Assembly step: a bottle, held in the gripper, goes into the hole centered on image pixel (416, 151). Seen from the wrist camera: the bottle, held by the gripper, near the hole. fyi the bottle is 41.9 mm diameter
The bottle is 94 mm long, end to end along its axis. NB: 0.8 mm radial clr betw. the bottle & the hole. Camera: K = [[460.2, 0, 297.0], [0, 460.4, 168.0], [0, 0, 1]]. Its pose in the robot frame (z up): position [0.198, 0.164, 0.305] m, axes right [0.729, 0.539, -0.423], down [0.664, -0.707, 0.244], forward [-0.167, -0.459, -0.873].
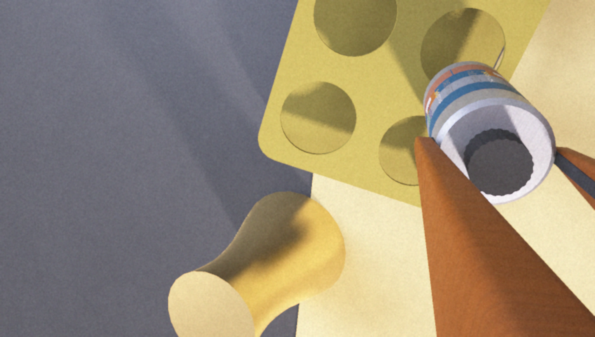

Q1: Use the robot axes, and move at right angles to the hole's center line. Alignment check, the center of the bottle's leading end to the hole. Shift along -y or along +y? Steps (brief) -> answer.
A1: Move right ≈ -20.0 mm, along [0.76, 0.55, -0.35]
Move toward the bottom of the picture ≈ 32.9 mm, along [0.55, -0.83, -0.11]
y: -20.0 × 0.55 + 32.9 × -0.83 = -38.3 mm
So: -y
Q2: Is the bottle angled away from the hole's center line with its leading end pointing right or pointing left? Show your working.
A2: Leading end at (464, 100)
50 mm back along its center line: (479, 129)
If it were straight, that would be at (494, 130)
The difference has a component of 14.8 px left
At about 2.42 px/mm, that's 14.8 / 2.42 = 6.1 mm
Its back end leans asin(6.1 / 50) = 7° that way, so its leading end points right
So: right
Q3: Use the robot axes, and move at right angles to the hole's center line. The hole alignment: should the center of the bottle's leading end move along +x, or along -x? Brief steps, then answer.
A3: Move right ≈ -20.0 mm, along [0.76, 0.55, -0.35]
Move toward the bottom of the picture ≈ 32.9 mm, along [0.55, -0.83, -0.11]
x: -20.0 × 0.76 + 32.9 × 0.55 = 2.9 mm
So: +x
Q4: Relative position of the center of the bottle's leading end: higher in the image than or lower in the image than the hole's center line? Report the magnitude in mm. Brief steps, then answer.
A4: Leading end at (464, 100), hole at (416, 151)
Gap along the axis ≈ 10.3 mm
Pushed straight in, it lands at (459, 96)
Its miss has a component of 57.0 px toward the top of the picture
Scale that way ≈ 1.73 px/mm
Offset = 57.0 / 1.73 = 32.9 mm
So: 32.9 mm higher
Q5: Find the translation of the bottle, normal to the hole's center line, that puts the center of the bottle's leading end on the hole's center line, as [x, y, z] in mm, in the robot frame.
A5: [2.9, -38.3, 3.3]
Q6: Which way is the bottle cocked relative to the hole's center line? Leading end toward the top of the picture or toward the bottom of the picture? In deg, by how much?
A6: 0°
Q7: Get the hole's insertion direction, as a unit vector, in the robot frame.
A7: [-0.35, -0.11, -0.93]
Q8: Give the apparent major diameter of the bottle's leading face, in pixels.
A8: 78
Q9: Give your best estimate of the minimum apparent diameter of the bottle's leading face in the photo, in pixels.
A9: 69
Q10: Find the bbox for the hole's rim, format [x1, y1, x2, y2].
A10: [378, 115, 455, 186]
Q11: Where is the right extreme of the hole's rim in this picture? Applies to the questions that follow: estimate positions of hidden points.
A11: (455, 152)
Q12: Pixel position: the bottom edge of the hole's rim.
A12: (412, 186)
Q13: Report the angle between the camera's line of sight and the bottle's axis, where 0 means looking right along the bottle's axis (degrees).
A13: 16
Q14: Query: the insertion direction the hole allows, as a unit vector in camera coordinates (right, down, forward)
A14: [0.08, -0.38, 0.92]
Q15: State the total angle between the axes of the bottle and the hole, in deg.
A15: 7
